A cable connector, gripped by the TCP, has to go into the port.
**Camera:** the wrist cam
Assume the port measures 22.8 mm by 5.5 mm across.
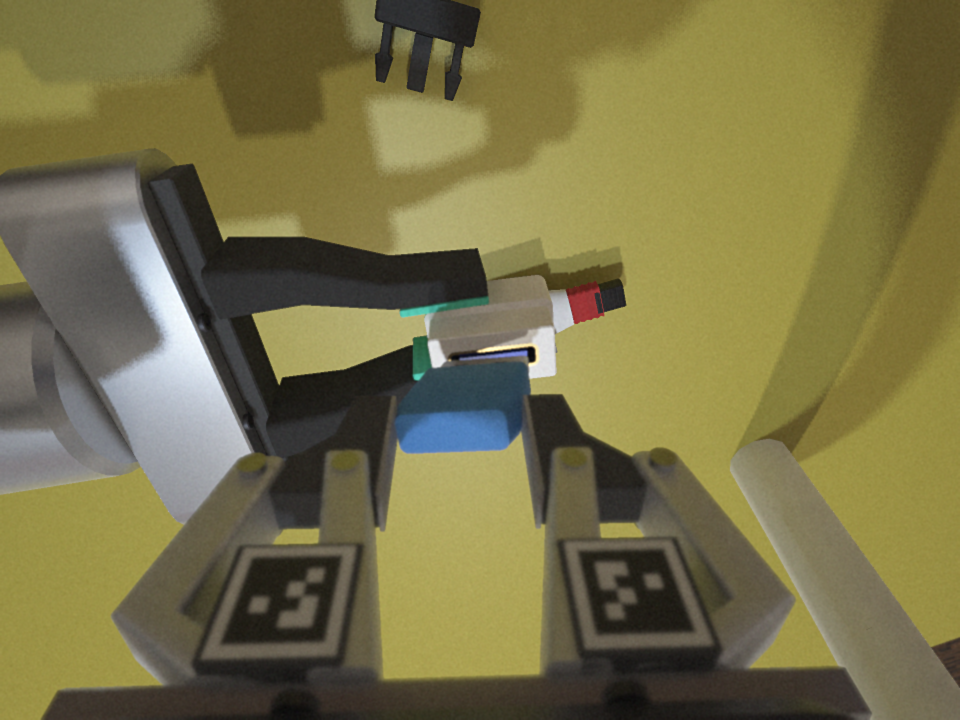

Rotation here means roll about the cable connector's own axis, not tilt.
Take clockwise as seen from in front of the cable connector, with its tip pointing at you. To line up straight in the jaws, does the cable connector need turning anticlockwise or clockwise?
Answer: Anticlockwise

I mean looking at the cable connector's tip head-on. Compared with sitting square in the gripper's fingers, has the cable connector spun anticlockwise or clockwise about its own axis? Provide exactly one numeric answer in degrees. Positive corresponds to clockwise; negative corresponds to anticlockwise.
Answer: 8

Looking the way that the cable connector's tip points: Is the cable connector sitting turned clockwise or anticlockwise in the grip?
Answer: Anticlockwise

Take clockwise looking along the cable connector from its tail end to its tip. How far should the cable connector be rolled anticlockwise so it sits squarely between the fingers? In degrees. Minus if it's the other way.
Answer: -8

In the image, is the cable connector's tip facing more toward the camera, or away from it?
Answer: Away
